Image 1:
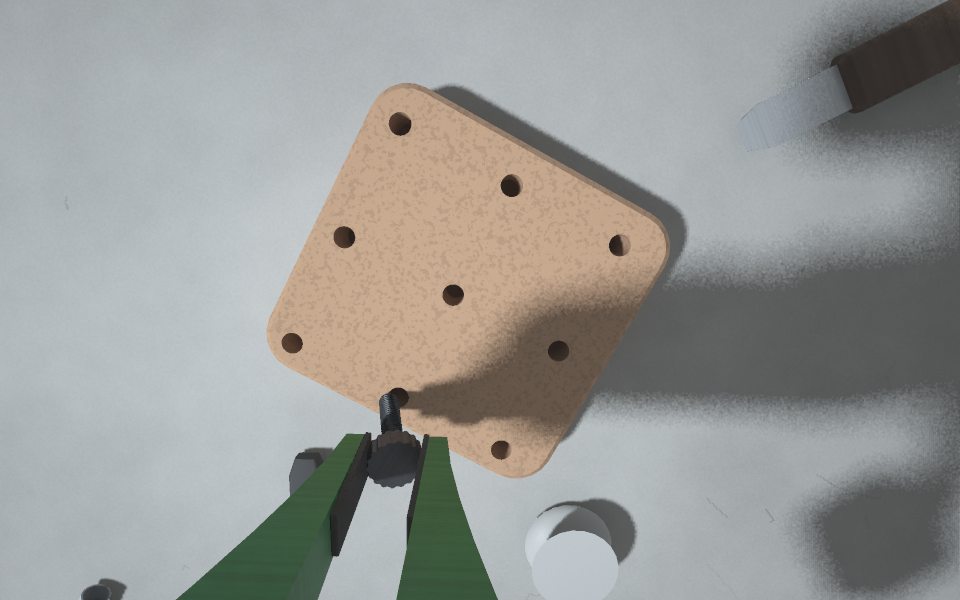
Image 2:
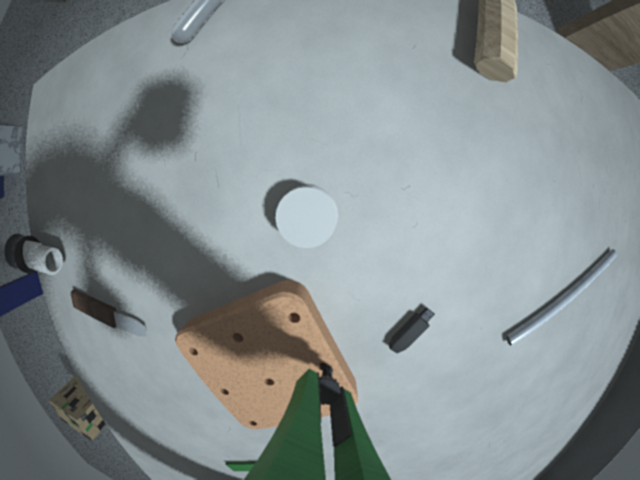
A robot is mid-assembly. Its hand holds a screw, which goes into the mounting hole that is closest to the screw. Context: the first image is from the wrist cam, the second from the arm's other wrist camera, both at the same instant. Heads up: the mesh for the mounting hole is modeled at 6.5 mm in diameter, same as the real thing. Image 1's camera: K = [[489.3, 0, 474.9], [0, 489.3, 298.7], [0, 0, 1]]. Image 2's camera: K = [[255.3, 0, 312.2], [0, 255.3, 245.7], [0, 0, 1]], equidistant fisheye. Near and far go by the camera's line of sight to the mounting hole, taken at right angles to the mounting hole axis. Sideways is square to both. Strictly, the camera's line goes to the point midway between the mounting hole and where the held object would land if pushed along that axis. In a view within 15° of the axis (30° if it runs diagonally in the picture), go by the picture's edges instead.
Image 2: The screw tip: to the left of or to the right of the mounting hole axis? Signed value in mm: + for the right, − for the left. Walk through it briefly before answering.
Tip at [327, 369], mounting hole at [323, 366]
Gap along the axis ≈ 1.0 mm
Pushed straight in, it lands at [327, 368]
Its miss has a component of 4.7 px to the right
Scale that way ≈ 1.75 px/mm
Offset = 4.7 / 1.75 = 2.7 mm
Answer: 2.7
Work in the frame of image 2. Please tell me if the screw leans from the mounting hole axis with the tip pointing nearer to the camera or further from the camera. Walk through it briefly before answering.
Tip at [327, 369]
20 mm back along its center line: [325, 384]
If it were straight, that would be at [327, 393]
The difference has a component of 8.3 px nearer to the camera
At about 1.32 px/mm, that's 8.3 / 1.32 = 6.3 mm
Its rear end leans asin(6.3 / 20) = 18° that way, so its tip points further from the camera
Answer: Further
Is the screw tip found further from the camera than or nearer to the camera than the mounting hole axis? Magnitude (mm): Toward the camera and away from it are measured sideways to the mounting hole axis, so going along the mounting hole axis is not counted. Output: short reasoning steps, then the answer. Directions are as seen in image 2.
Image 2: tip at [327, 369], mounting hole at [323, 366]
Image 1: tip at [388, 400], mounting hole at [398, 397]
Let g be the gap along the axis, d the offset away from image 2's camera, and s the offset to the right in image 2
s ≈ 2.7 mm
In image 2 it looks 1.5 mm out along the axis: 0.65 g + 0.76 d - 0.01 s = 1.5
In image 1 it looks -2.2 mm across the axis (right is positive): -0.88 d - 0.47 s = -2.2
Solving: g = 1.1 mm, d = 1.1 mm
Answer: Further, 1.1 mm
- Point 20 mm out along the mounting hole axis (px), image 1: [386, 423]
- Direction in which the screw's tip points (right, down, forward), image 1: [-0.22, -0.36, 0.90]
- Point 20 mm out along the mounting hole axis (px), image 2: [322, 391]
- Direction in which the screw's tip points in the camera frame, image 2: [0.10, 0.08, 0.99]
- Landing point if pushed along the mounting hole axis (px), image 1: [389, 399]
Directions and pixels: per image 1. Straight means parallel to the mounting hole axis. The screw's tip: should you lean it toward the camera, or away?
away
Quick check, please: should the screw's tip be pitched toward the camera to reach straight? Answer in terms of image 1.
No
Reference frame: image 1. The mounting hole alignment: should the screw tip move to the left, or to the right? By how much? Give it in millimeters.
Right, 2.2 mm
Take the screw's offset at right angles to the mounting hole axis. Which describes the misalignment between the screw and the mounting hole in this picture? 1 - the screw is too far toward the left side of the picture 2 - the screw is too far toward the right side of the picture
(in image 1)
1
